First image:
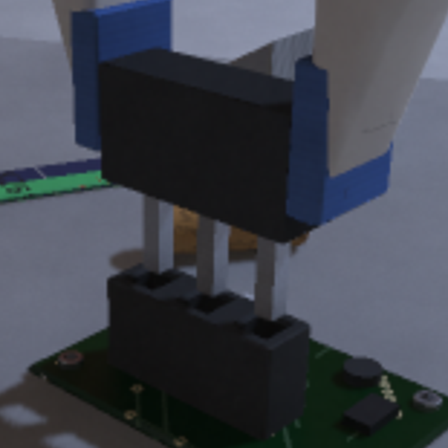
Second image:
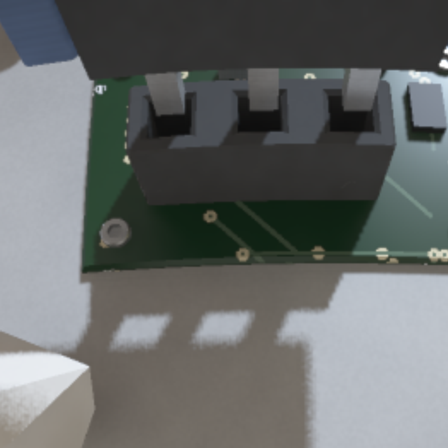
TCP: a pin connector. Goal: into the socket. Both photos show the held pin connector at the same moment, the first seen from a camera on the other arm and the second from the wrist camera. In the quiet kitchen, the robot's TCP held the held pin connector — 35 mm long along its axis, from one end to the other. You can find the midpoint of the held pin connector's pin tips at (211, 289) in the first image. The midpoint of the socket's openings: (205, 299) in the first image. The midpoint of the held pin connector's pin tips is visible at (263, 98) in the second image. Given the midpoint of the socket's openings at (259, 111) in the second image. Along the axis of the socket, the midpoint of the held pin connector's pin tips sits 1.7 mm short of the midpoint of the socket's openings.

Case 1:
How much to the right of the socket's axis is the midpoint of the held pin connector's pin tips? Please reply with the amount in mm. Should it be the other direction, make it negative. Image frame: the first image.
1.0
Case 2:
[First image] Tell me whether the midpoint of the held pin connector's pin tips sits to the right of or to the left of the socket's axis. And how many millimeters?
Right, 1.0 mm
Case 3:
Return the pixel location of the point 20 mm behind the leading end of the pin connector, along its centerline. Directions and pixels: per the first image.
(214, 174)
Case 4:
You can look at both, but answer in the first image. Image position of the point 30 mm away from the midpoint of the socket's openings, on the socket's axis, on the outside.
(210, 122)
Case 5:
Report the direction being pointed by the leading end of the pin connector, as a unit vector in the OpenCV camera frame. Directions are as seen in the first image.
[-0.01, 0.88, 0.48]
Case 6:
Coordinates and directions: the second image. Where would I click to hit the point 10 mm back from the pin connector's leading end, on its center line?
(262, 54)
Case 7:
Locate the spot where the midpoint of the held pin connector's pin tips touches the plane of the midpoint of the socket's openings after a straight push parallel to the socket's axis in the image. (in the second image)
(263, 105)
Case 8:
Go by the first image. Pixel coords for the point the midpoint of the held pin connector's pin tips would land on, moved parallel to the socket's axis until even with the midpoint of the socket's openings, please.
(211, 298)
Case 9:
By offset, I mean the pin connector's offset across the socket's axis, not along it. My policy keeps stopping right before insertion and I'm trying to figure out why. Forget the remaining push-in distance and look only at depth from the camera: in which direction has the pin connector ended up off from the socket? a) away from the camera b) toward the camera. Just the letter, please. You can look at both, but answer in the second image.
a
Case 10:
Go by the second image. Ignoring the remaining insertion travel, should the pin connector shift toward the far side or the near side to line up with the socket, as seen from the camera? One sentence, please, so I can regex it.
It should shift toward the near side.
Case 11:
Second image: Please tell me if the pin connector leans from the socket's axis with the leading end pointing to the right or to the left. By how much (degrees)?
0°
